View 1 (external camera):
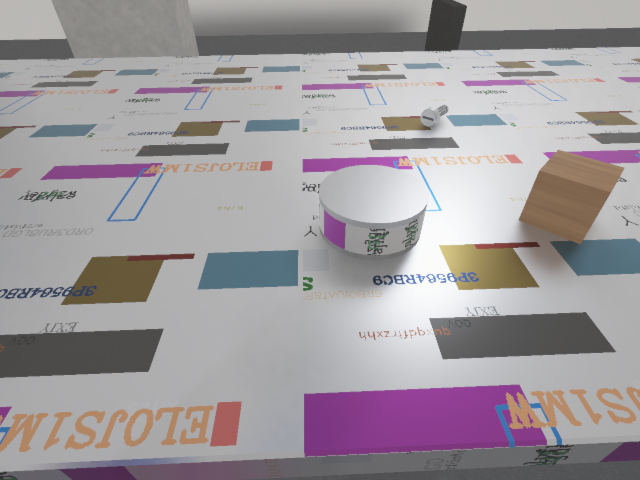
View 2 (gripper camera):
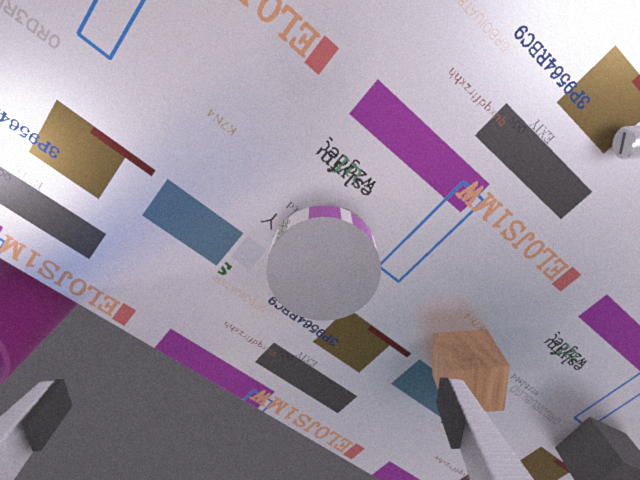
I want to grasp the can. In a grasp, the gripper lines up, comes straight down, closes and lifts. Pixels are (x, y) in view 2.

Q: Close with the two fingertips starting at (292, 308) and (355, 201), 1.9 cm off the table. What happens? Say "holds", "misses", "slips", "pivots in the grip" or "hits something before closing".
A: holds
